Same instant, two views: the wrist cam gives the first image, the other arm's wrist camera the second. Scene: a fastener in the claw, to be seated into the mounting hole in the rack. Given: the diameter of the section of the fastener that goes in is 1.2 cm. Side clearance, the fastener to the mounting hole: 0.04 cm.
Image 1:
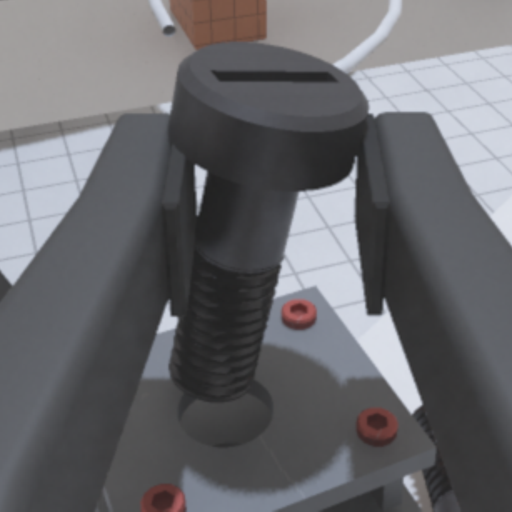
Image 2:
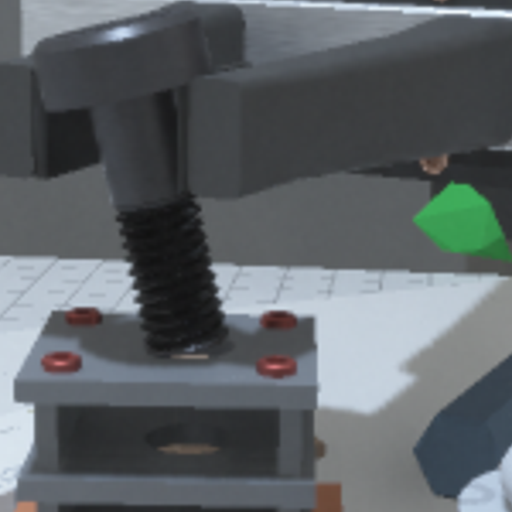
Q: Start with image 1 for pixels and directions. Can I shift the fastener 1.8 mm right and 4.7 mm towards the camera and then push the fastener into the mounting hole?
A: No. Tilt the fastener's top 12° left and 4° towards the camera, pivoting on its leading end. Then make that move, and push it straight in.
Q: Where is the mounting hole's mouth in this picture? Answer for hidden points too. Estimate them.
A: [225, 408]
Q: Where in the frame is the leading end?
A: [210, 374]
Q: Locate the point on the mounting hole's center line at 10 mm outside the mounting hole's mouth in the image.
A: [223, 352]
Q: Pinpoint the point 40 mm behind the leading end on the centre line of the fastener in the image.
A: [268, 110]
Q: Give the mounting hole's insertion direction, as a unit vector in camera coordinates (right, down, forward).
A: [0.01, 0.87, 0.50]
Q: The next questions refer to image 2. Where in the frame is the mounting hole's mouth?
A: [189, 345]
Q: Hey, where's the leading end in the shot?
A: [188, 344]
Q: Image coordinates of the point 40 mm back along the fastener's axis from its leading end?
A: [121, 58]
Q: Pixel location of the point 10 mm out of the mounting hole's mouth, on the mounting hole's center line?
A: [189, 276]
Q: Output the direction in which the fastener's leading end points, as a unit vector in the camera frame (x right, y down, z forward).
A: [0.21, 0.95, 0.22]
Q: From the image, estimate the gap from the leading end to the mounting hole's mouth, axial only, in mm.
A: 1.7 mm
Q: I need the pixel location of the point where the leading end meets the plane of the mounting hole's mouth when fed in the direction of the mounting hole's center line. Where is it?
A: [188, 355]
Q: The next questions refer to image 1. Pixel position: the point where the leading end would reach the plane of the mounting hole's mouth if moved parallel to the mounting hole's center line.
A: [211, 383]
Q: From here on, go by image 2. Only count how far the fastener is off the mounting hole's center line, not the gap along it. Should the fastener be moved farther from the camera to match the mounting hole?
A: Yes
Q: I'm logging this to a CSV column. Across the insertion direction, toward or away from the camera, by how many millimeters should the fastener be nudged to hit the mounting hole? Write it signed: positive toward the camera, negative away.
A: -5.1
